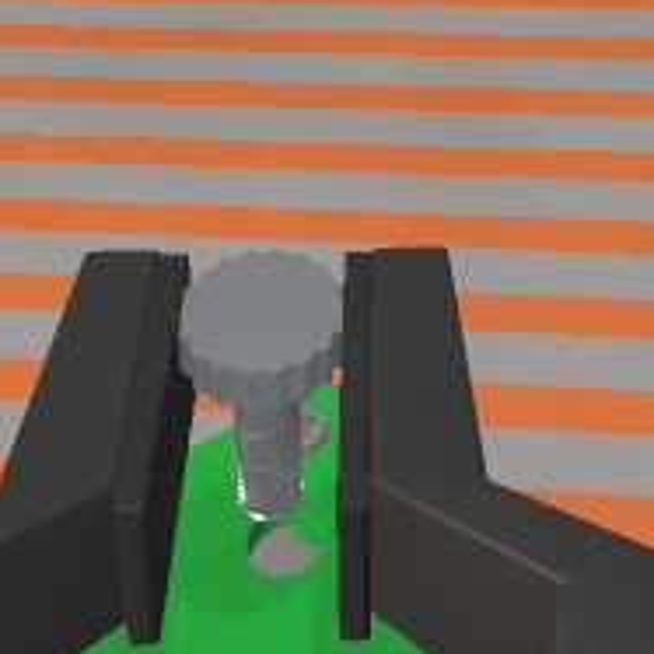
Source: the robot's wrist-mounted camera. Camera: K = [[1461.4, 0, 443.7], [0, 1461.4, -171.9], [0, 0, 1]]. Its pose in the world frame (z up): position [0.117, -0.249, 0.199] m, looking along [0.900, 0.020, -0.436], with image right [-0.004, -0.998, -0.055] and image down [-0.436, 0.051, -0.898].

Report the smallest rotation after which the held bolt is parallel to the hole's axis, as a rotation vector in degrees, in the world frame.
[-4, 0, 0]
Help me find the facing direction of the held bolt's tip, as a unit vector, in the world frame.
[0.00, 0.07, -1.00]
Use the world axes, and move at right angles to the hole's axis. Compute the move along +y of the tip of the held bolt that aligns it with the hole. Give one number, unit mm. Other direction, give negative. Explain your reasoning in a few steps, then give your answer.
Move right ≈ 0.6 mm, along [0.22, -0.98, 0.00]
Move to the far side ≈ -0.3 mm, along [0.98, 0.22, 0.00]
y: 0.6 × -0.98 + -0.3 × 0.22 = -0.7 mm
Answer: -0.7
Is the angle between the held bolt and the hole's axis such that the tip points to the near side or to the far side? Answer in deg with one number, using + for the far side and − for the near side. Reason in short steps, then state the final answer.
If it were straight, the held bolt would be seen about 41° from end-on
It's seen about 40° from end-on
Its back end leans 41 - 40 = 1° to the near side, so its tip points to the far side
Answer: 1
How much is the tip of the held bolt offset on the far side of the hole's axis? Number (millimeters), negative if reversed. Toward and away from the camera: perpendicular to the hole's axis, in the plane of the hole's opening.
0.3
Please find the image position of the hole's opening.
(285, 540)
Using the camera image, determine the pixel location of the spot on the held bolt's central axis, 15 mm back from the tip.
(265, 374)
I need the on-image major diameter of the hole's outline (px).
82 px
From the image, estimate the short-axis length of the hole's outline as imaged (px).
67 px
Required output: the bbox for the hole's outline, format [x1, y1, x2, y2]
[245, 506, 325, 576]
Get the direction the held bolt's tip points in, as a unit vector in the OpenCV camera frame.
[-0.02, 0.90, 0.44]
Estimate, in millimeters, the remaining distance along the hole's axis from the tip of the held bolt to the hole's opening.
5.8 mm
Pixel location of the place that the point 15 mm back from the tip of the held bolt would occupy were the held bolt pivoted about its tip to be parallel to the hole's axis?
(253, 374)
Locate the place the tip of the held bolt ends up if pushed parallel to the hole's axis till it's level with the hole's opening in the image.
(278, 539)
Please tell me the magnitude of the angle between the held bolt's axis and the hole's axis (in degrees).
4°
